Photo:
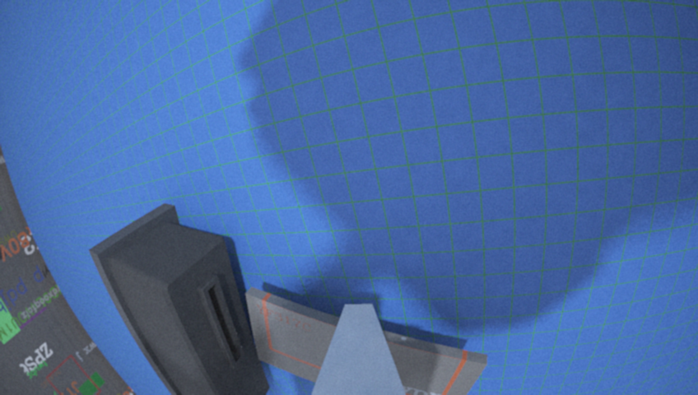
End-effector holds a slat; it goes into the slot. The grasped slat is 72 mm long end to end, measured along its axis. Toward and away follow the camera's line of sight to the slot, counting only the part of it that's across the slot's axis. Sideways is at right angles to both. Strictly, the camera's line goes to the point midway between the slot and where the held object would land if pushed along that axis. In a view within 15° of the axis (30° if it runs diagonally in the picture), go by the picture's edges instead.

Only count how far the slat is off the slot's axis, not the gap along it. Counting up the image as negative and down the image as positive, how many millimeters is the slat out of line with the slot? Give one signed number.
-3.8 mm
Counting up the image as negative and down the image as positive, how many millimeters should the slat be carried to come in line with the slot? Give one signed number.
+3.8 mm
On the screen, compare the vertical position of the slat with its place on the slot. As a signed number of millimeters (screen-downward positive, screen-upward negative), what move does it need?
+3.8 mm
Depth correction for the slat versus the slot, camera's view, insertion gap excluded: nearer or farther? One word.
nearer
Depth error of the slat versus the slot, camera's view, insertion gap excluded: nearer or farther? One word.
farther
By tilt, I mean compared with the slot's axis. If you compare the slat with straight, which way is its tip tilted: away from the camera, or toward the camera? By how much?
Toward the camera, 5 degrees
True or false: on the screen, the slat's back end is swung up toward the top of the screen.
False
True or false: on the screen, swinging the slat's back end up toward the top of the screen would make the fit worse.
False
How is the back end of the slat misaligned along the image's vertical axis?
Tilted down
